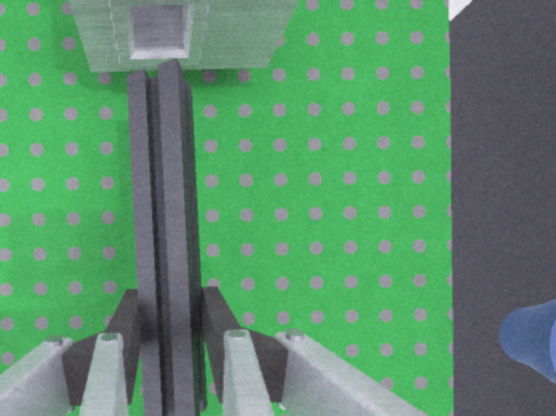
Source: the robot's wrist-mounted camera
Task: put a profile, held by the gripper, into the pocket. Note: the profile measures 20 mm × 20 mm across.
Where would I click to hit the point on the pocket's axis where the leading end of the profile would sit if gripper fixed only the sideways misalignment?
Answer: (160, 77)
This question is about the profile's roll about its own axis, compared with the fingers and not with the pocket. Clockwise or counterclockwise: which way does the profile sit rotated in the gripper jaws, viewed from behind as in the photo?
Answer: Counterclockwise
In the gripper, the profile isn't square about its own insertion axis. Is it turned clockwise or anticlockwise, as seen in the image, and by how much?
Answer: anticlockwise, 19°
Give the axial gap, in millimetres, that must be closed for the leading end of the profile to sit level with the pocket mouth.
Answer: 16.4 mm
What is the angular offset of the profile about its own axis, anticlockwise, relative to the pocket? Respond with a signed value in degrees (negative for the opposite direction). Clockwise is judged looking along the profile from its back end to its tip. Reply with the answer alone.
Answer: 21
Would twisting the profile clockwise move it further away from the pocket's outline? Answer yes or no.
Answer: No
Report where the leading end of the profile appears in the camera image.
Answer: (160, 83)
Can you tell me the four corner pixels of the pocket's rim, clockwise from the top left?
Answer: (130, 11), (188, 9), (184, 54), (134, 55)
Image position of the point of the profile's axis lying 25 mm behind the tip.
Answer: (164, 147)
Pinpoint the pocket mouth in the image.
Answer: (159, 34)
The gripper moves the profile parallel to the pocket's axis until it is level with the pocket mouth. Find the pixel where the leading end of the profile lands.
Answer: (159, 41)
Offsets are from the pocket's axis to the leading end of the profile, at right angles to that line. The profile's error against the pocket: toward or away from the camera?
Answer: Away
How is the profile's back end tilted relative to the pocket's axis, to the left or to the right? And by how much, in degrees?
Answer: Right, 1°
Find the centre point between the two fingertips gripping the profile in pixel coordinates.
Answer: (172, 306)
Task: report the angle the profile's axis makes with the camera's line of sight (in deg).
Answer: 56°
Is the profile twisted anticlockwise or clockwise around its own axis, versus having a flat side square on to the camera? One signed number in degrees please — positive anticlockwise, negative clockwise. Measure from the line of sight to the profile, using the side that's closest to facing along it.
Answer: 19
